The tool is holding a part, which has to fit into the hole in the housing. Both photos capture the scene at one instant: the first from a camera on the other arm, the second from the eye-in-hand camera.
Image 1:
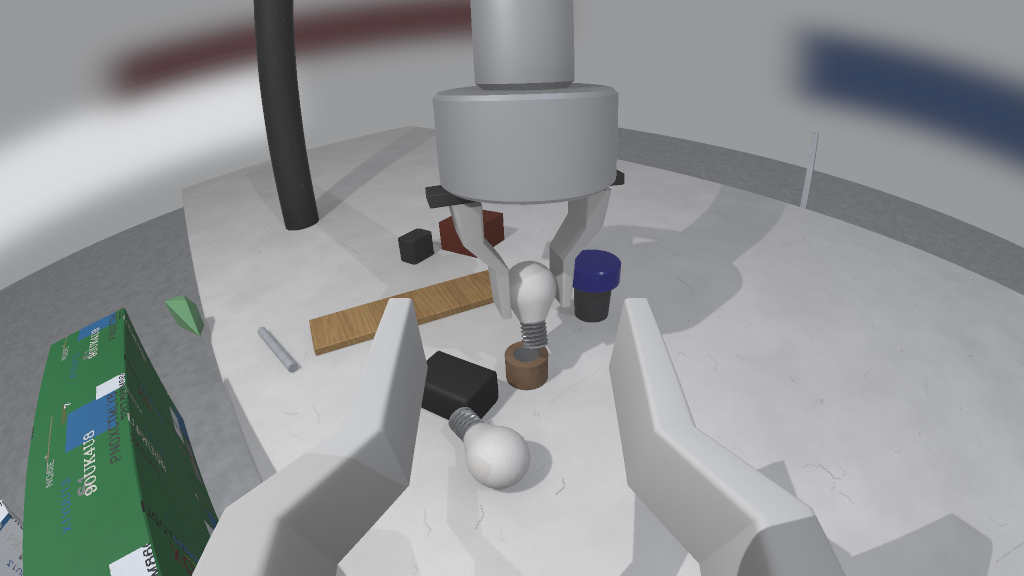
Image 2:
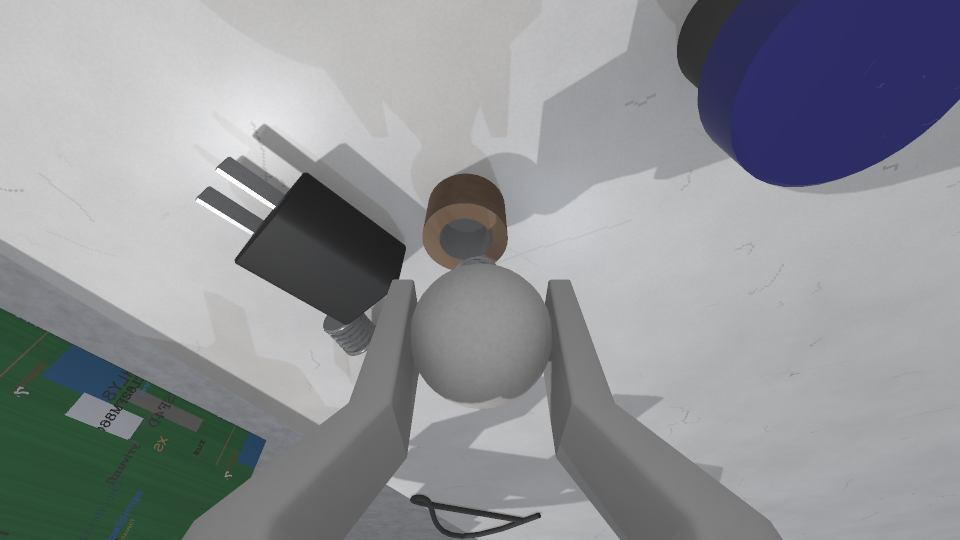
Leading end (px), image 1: [535, 345]
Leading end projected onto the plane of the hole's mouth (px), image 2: [476, 257]
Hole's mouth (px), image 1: [526, 353]
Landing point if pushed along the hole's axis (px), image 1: [535, 359]
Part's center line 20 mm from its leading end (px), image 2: [479, 310]
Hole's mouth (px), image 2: [465, 240]

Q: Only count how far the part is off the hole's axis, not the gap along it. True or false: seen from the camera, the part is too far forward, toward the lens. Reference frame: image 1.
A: True

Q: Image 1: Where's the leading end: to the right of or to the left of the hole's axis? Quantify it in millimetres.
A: 5.0 mm right

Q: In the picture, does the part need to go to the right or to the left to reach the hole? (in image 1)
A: It needs to go to the left.
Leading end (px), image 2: [476, 279]

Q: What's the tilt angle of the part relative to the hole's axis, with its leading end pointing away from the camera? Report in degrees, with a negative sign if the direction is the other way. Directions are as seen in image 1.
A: -21.6

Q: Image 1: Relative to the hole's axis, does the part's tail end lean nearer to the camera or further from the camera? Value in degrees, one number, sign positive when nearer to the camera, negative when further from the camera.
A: -21.6
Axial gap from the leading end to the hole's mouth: 9.4 mm
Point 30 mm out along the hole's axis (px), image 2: [461, 320]

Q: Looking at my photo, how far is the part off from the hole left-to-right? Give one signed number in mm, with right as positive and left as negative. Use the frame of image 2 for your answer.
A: +3.5 mm

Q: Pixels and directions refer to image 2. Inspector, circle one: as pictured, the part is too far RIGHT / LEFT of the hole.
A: Right
